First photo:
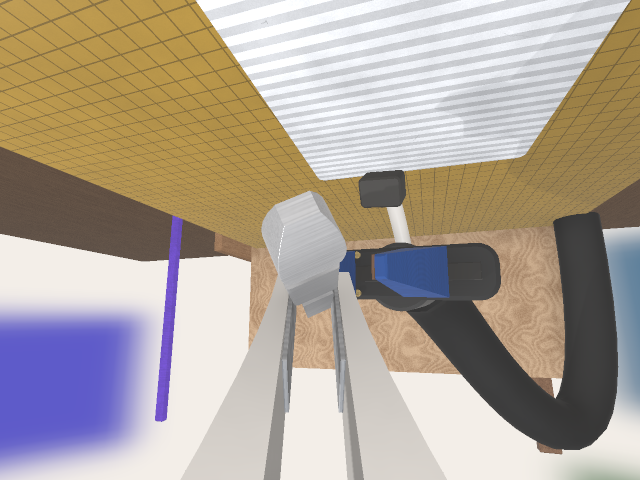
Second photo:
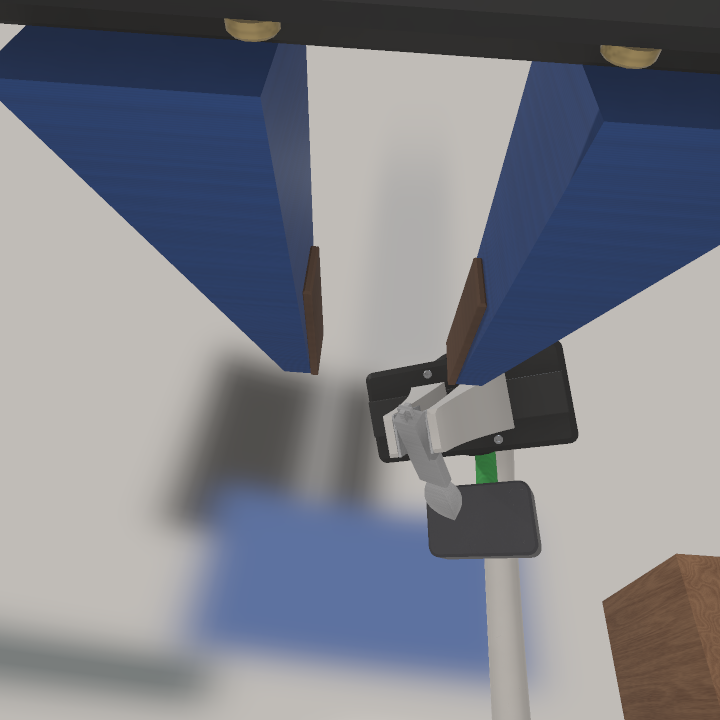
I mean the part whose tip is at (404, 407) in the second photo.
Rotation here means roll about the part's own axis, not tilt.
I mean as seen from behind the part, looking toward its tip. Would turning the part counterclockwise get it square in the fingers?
no
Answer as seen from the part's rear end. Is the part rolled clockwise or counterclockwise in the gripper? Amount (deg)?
23.7° counterclockwise
